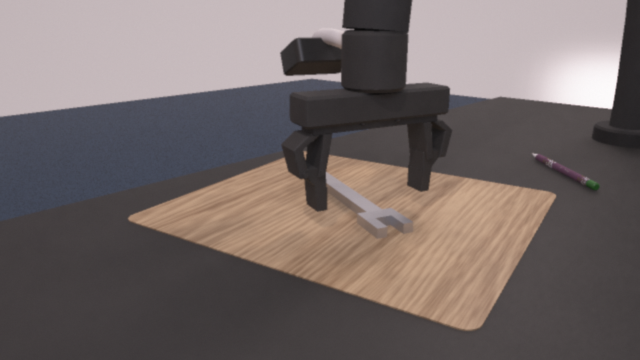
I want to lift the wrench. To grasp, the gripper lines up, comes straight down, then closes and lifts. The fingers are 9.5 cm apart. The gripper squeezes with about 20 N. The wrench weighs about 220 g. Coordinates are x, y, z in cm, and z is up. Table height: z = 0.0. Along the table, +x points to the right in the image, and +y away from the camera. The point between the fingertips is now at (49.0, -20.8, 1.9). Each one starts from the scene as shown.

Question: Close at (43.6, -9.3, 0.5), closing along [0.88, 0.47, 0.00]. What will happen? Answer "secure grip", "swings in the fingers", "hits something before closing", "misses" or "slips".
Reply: secure grip

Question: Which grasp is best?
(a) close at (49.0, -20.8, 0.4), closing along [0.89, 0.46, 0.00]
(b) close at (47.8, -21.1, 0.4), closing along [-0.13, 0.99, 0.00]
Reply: (a)

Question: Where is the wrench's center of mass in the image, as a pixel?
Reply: (349, 197)

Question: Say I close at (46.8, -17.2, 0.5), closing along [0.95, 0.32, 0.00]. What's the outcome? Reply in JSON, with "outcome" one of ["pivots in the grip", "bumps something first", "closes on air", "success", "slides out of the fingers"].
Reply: {"outcome": "success"}

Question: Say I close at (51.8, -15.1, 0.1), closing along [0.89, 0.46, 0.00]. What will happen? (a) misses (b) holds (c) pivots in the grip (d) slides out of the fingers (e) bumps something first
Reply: e

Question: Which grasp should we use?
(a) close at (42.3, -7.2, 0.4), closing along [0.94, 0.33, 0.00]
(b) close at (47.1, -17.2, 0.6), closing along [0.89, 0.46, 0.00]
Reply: (b)
